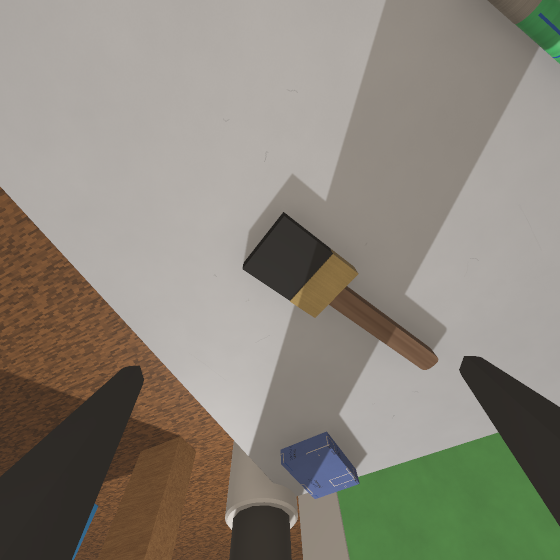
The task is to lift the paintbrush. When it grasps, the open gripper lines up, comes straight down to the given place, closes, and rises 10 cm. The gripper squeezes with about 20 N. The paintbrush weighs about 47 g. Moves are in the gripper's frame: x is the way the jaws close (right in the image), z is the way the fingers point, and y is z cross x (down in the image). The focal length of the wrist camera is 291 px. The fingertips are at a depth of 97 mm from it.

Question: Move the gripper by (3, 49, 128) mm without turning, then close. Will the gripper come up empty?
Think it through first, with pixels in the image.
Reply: Open fingertips: (222, 301) and (355, 298)
Their height above the table: 6 mm
Way in: a finger hits the paintbrush at (358, 298).
Answer: Yes.

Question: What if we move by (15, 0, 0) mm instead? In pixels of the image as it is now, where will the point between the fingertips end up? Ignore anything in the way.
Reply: (347, 366)

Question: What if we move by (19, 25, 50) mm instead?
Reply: (327, 334)
